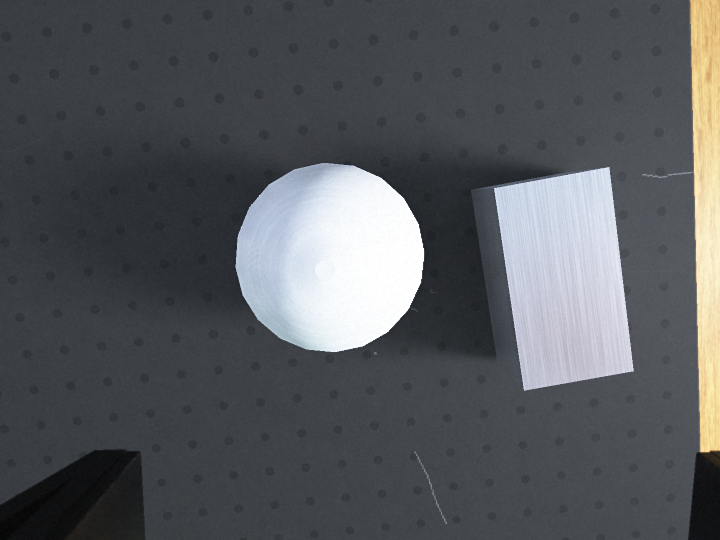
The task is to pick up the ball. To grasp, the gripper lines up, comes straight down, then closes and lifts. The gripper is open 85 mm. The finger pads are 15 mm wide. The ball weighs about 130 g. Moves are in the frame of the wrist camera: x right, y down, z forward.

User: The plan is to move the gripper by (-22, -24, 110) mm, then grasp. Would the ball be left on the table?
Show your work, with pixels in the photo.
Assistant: Open fingertips: (206, 300) and (443, 301)
Their height above the table: 61 mm
Way in: clear.
The fingers overlap it by 12 mm from their tips.
They meet a corner or a slope.
That's too steep for friction to hold.
Answer: Yes.

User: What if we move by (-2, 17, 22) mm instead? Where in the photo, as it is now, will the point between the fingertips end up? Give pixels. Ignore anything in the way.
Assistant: (397, 536)

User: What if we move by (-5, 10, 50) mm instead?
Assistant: (378, 453)

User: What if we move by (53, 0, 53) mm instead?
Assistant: (606, 409)
